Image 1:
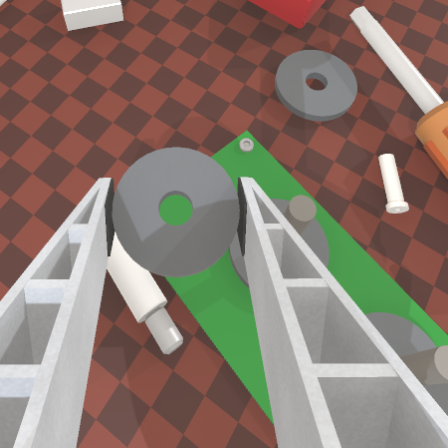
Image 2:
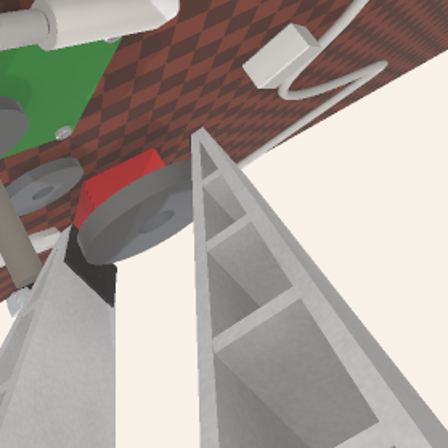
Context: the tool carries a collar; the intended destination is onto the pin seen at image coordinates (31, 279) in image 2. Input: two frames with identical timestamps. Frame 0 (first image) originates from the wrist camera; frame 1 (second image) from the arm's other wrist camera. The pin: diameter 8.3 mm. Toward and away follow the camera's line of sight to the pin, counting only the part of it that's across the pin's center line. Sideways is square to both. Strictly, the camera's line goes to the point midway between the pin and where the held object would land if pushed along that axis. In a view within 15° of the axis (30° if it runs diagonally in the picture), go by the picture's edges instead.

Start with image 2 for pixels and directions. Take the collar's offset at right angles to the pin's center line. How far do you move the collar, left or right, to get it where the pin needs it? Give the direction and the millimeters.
33.5 mm left

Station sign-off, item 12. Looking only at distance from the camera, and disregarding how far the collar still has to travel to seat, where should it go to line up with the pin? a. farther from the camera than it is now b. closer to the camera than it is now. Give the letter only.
a

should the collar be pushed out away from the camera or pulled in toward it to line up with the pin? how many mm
pushed out away from the camera, 19.2 mm

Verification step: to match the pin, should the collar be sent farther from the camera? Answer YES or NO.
YES

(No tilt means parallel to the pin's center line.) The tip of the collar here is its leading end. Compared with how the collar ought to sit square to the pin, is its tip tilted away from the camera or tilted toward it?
Away from the camera

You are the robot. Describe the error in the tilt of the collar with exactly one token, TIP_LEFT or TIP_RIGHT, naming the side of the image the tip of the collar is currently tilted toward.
TIP_RIGHT
